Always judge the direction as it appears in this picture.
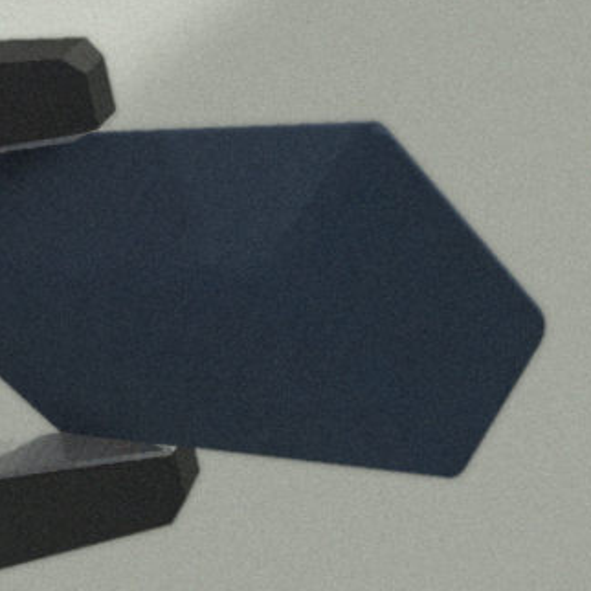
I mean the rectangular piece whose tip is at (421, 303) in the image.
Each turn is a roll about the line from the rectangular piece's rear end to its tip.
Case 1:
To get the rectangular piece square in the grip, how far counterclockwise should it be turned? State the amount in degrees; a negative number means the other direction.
-31
